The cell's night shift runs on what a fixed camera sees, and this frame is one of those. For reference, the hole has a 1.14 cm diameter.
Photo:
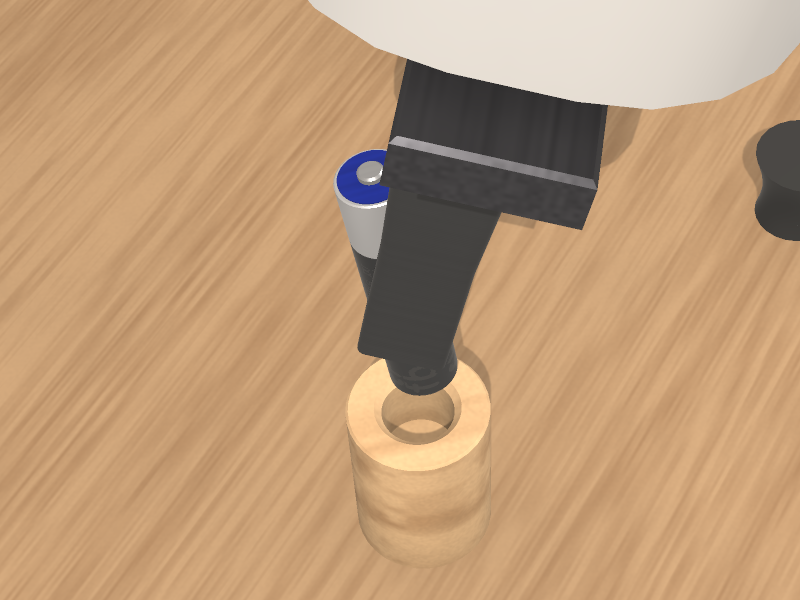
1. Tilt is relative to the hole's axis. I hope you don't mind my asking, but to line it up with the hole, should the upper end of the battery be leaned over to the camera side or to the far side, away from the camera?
Camera side

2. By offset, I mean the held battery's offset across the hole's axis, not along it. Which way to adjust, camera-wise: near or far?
Near.

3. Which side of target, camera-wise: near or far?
Far.

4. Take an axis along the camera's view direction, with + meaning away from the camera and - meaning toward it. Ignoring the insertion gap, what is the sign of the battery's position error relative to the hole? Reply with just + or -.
+

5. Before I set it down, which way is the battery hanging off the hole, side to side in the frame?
Right

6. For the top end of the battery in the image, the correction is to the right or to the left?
right

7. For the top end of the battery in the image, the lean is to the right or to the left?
left

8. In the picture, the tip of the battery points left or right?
right
